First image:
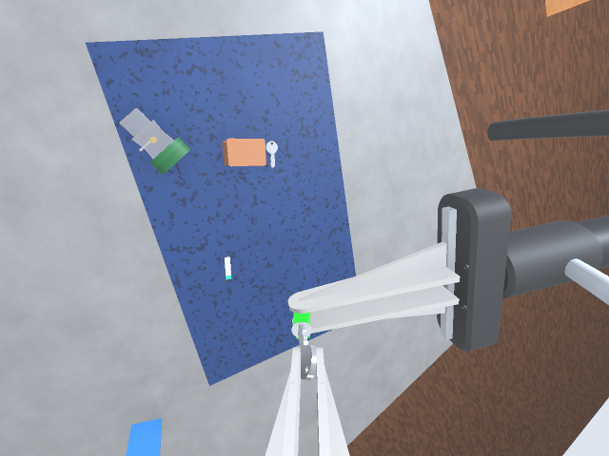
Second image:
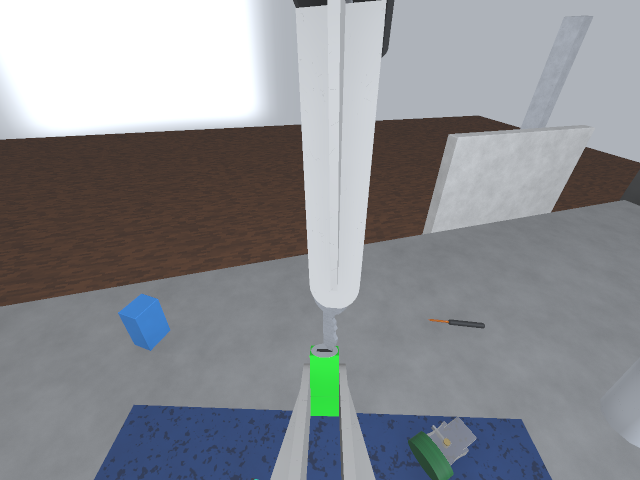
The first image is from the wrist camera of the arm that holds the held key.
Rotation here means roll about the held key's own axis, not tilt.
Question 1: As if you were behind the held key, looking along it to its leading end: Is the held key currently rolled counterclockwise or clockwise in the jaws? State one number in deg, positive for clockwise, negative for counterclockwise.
22.8

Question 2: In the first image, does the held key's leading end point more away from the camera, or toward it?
Away
